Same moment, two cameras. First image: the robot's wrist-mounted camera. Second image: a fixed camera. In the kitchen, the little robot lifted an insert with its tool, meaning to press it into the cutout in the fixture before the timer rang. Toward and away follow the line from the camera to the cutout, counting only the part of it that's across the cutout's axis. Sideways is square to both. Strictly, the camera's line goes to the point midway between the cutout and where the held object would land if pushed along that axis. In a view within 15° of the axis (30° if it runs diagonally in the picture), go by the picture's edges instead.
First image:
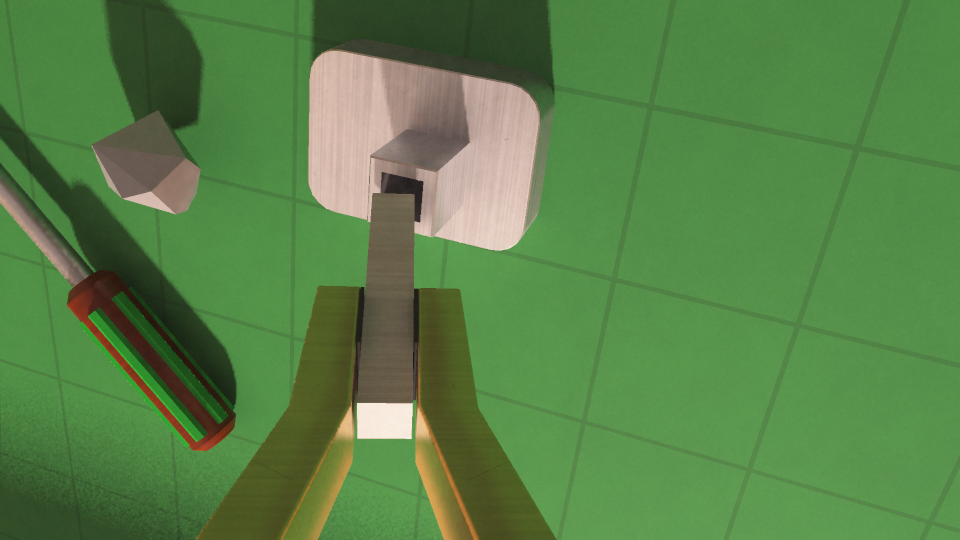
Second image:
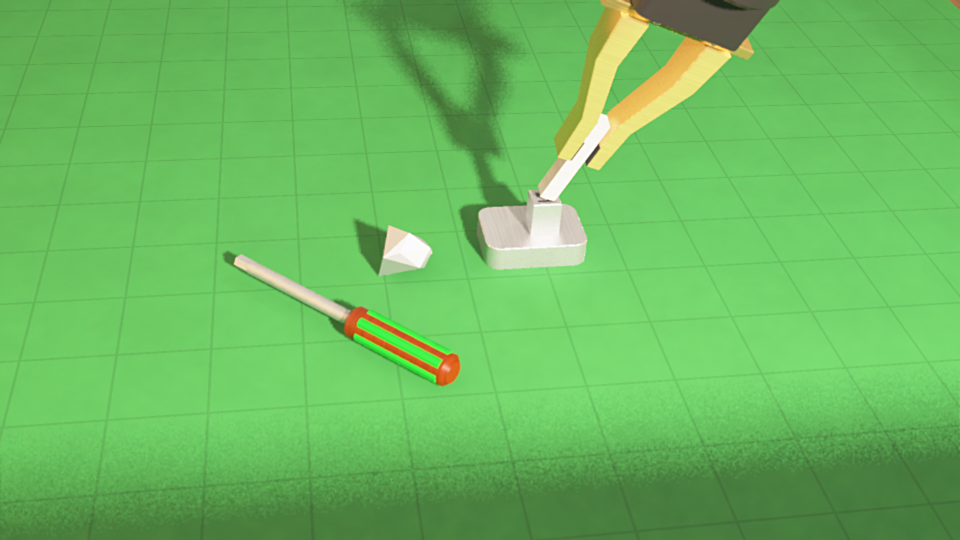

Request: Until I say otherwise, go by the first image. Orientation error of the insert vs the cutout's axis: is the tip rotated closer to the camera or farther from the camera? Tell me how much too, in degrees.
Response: Farther, 5°
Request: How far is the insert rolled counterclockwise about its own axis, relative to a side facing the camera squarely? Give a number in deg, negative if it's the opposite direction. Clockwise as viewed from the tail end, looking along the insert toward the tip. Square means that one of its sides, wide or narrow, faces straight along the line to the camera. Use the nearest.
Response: 1
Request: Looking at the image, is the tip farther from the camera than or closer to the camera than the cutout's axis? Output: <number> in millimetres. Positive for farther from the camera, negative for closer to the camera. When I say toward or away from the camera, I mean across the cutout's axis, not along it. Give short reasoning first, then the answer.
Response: The first image: tip at [393, 210], cutout at [401, 197]
The second image: tip at [546, 193], cutout at [545, 196]
Let g be the gap along the axis, d the offset away from the first image's camera, and s the offset downward in the first image
s ≈ 1.1 mm
In the first image it looks 3.3 mm out along the axis: 0.52 g + 0.86 d = 3.3
In the second image it looks 2.3 mm out along the axis: 0.84 g - 0.49 d - 0.22 s = 2.3
Solving: g = 3.9 mm, d = 1.5 mm
Final answer: 1.5
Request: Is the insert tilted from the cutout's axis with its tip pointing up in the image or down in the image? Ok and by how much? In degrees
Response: Up, 25°
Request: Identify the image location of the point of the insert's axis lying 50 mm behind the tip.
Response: [386, 375]
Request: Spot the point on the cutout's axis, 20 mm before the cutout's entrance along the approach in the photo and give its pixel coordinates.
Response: [363, 230]
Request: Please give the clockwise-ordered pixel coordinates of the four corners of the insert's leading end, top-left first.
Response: [372, 192], [414, 194], [413, 227], [372, 226]
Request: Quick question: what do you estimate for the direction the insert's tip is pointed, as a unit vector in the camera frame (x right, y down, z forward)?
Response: [-0.05, -0.65, 0.76]
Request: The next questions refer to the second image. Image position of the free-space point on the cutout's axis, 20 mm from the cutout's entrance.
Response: [548, 167]
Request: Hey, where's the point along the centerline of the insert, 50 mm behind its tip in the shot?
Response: [591, 132]
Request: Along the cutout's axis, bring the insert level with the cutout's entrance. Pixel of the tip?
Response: [545, 198]
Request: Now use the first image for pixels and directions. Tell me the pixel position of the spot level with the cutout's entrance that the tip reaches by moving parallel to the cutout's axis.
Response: [400, 204]
